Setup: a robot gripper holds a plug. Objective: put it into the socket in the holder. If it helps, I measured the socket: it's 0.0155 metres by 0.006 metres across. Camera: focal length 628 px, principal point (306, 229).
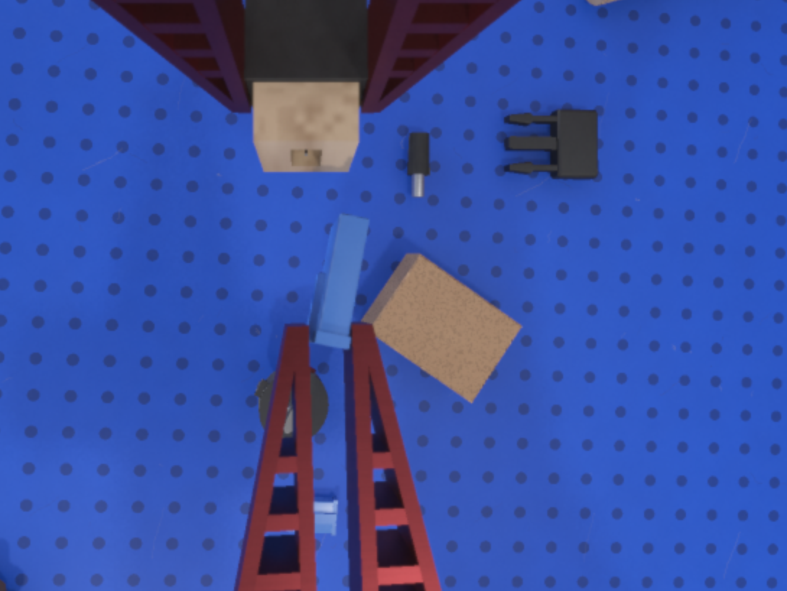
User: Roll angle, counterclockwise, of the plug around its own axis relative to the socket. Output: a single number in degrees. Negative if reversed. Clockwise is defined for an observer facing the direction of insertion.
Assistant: -4
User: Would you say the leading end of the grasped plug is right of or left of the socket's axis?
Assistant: right
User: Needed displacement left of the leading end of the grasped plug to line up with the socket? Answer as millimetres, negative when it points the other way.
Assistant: 8
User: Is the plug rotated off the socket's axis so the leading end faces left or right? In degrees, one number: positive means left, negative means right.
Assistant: -11
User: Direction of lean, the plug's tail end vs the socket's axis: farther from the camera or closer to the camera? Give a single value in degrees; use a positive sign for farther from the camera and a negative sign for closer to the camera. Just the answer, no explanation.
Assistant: -5
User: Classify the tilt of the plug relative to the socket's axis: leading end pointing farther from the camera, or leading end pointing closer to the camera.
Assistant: farther
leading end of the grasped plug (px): (349, 222)
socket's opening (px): (306, 158)
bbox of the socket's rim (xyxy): [289, 149, 322, 166]
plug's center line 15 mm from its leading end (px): (335, 299)
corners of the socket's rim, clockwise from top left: (289, 149), (322, 149), (320, 166), (291, 166)
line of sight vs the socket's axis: 78°
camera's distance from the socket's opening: 12.3 cm
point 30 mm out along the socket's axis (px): (306, 313)
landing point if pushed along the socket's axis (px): (348, 157)
